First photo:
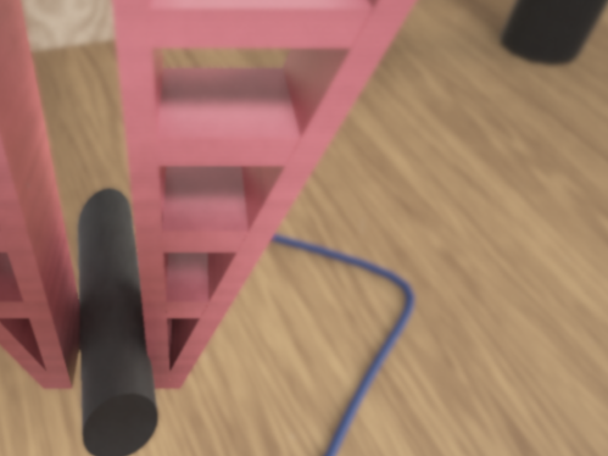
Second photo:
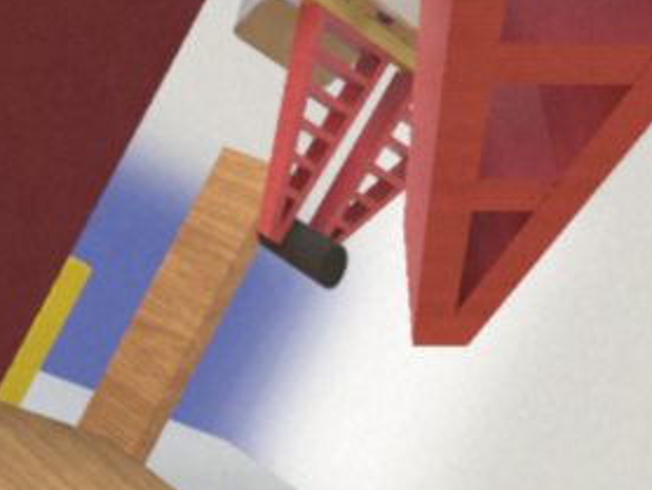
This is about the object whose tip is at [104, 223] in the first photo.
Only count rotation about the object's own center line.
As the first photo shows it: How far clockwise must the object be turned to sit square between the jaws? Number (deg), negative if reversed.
-19
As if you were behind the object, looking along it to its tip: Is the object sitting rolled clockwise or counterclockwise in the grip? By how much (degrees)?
clockwise, 19°
